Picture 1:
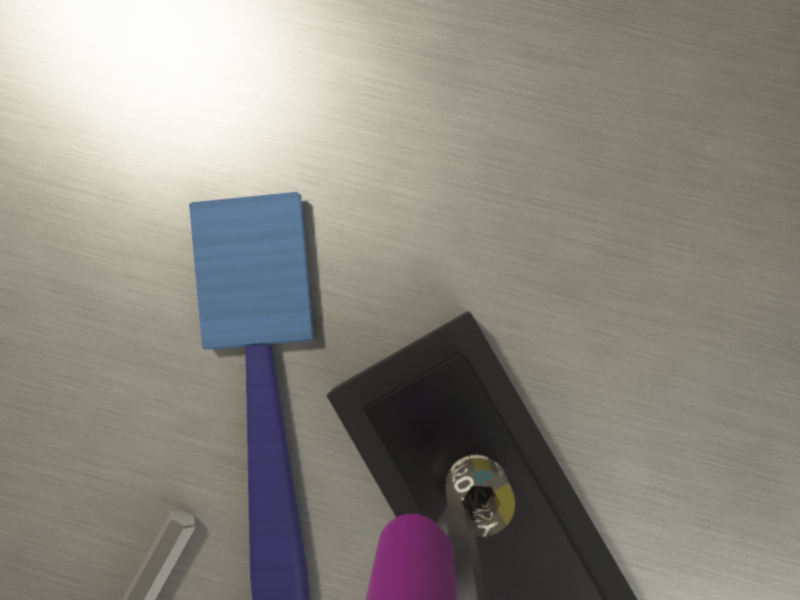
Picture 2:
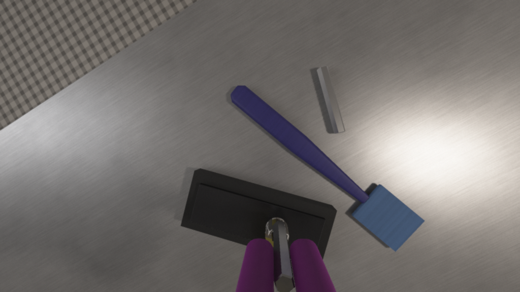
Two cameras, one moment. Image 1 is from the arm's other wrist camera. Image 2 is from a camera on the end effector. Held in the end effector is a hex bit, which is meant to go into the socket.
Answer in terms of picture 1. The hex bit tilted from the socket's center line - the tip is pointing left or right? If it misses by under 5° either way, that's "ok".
ok

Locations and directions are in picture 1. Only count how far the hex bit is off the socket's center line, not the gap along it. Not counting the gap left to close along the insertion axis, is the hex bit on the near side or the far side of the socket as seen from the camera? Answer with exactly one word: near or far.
far

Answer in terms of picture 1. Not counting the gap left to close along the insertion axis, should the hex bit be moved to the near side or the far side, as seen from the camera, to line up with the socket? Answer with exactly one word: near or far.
near

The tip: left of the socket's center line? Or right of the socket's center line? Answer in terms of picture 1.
left

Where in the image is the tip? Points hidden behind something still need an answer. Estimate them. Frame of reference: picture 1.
[455, 522]

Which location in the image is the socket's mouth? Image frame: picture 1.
[481, 503]

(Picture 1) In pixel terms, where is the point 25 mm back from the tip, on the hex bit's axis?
[460, 585]

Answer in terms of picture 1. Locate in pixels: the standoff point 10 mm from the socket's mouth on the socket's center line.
[485, 522]

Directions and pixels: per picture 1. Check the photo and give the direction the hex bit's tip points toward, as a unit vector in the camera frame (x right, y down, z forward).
[0.06, -0.02, 1.00]

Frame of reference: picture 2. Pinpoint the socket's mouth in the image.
[277, 236]

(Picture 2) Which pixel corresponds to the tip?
[279, 226]

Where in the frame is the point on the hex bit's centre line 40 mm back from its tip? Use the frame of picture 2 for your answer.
[283, 270]

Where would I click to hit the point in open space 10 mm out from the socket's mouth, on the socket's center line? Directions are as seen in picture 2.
[277, 245]

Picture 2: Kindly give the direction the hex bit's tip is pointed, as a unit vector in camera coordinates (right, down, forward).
[0.06, -0.02, 1.00]

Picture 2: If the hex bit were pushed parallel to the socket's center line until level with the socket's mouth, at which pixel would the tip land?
[279, 225]

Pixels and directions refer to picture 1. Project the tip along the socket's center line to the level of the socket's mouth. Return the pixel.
[454, 520]

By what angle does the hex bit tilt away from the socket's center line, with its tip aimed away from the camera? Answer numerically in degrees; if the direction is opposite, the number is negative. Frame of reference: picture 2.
1
